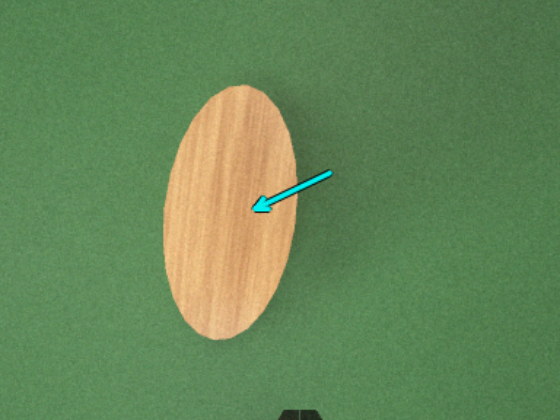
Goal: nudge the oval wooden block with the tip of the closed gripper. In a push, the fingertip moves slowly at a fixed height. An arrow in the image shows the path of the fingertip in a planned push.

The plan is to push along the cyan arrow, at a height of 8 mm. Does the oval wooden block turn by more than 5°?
No
